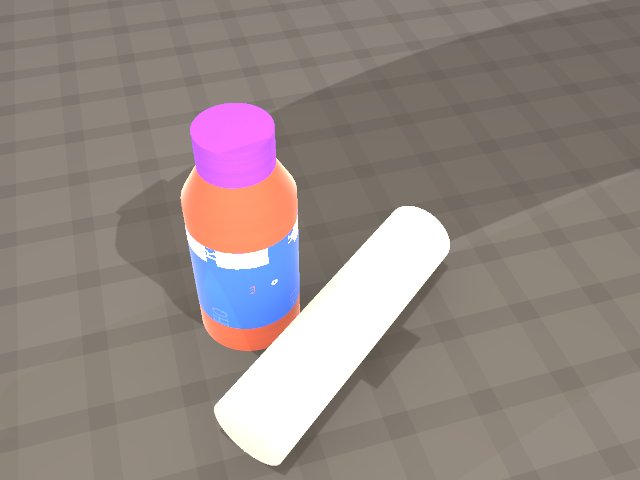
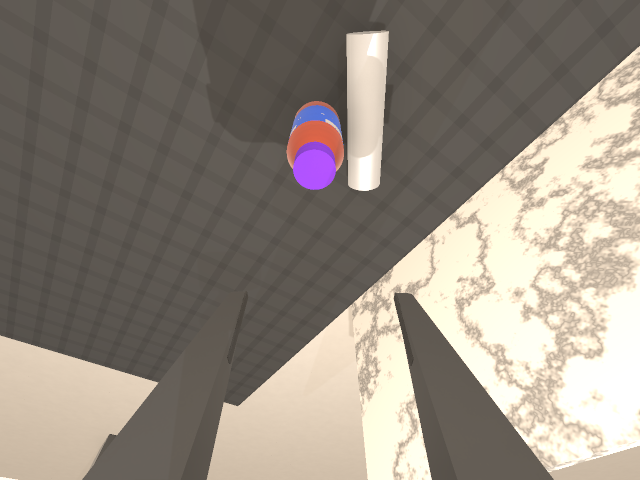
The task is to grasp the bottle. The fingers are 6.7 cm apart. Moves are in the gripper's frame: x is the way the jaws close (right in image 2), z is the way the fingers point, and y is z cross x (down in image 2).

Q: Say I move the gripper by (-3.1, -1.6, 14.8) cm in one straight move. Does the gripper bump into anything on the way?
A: Yes.

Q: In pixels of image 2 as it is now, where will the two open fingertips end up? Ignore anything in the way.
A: (242, 146) and (324, 146)

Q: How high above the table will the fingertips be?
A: 4.0 cm
